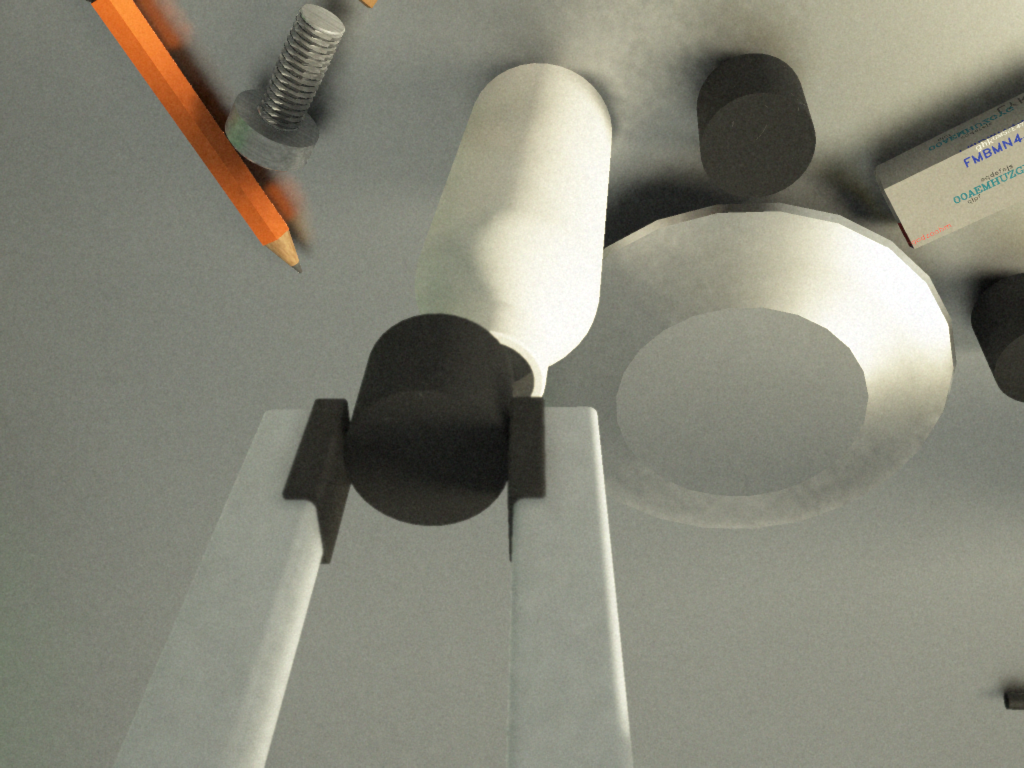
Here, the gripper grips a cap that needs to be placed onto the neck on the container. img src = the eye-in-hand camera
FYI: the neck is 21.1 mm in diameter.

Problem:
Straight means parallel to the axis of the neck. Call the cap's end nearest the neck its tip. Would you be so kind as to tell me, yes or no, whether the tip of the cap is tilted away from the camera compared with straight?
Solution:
Yes
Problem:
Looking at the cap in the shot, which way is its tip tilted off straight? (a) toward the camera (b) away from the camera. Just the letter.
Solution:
b
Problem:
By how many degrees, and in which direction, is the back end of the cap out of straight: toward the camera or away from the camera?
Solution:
8°, toward the camera
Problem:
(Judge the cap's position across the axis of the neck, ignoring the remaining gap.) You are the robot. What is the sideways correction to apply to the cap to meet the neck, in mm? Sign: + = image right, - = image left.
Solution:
+8 mm
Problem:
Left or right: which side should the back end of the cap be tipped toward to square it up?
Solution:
Left
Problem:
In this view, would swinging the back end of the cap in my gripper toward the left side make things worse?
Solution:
No
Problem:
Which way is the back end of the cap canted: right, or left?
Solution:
It's canted right.
